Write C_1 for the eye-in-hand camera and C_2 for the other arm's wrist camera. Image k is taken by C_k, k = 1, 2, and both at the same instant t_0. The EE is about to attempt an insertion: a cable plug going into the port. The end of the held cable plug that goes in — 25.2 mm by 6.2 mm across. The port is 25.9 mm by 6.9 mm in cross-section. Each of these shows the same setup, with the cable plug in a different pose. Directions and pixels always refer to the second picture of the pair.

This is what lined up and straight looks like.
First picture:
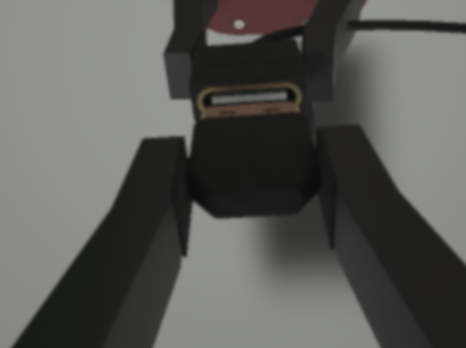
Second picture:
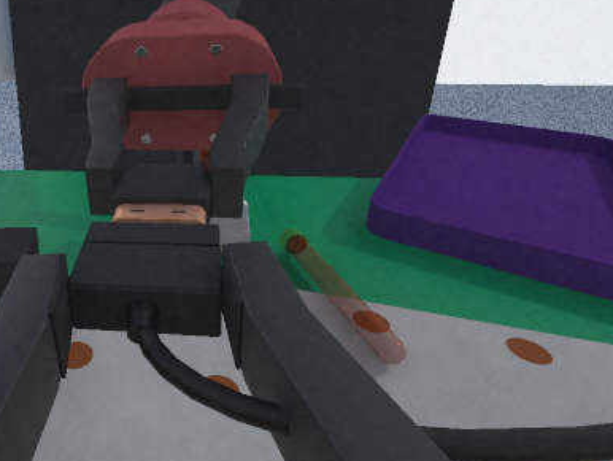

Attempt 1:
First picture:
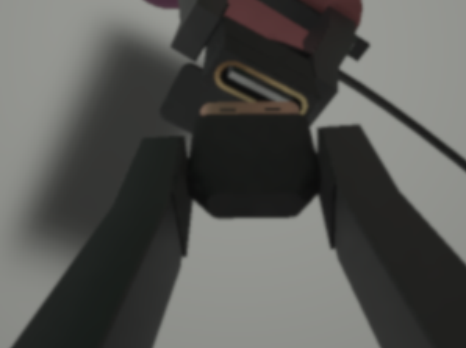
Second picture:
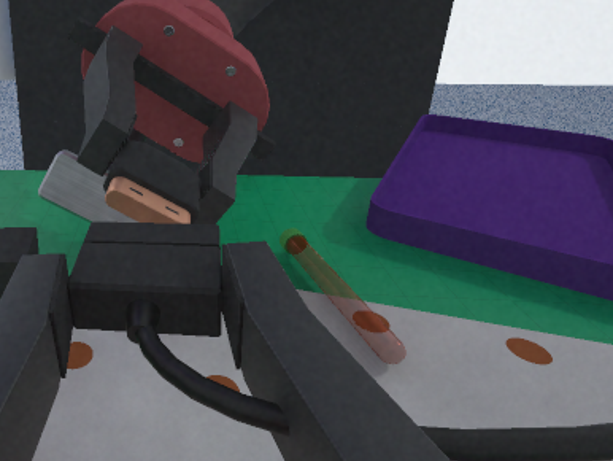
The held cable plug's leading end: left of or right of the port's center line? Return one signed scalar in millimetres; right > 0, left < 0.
-3
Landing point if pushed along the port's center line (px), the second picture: (142, 236)
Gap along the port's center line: 9 mm
